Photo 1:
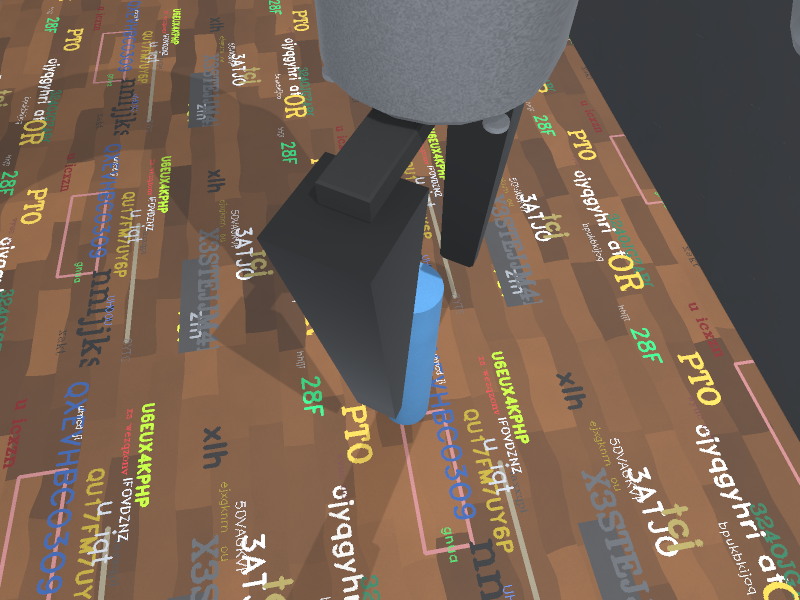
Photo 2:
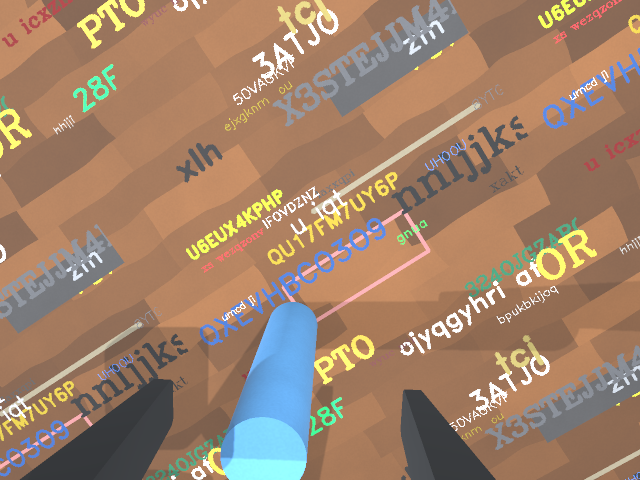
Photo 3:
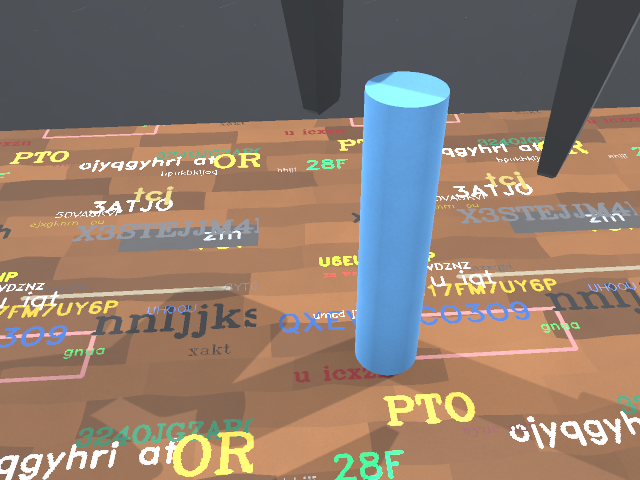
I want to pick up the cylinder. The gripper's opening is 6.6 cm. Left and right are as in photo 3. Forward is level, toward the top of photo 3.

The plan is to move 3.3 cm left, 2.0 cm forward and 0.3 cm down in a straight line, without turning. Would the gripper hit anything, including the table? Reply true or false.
true
